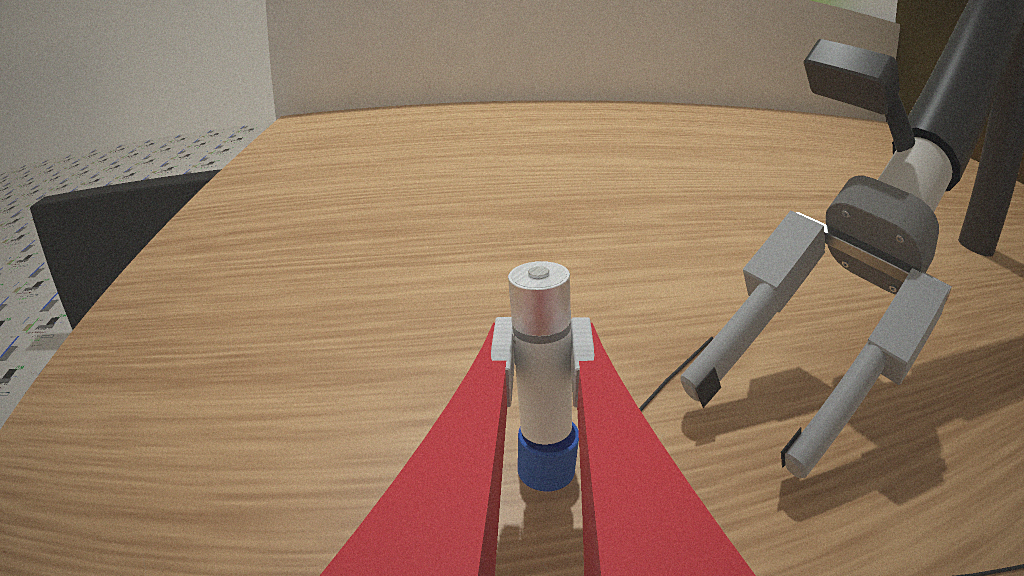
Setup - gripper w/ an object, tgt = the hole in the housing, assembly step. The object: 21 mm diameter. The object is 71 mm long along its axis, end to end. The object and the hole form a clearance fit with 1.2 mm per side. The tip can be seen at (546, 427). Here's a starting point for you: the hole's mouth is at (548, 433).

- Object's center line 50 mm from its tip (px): (541, 324)
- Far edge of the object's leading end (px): (547, 410)
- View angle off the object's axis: 47°
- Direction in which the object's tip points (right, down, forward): [0.07, 0.89, 0.46]
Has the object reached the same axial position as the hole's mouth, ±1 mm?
No
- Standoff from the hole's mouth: 11 mm
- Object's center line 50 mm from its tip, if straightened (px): (552, 325)
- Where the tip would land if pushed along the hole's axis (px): (545, 445)
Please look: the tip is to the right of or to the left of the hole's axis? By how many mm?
Left, 1 mm
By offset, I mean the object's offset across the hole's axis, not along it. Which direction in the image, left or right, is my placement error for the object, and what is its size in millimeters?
Left, 1 mm
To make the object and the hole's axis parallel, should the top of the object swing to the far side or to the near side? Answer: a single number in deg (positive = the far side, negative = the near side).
-1
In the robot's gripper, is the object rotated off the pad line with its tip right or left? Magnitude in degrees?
Right, 3°
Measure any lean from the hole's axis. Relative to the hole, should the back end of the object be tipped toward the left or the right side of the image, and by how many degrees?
Toward the right side, 5 degrees
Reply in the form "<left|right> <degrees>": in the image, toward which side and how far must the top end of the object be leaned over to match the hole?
right 5
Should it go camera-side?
No.
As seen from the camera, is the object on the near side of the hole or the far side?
near
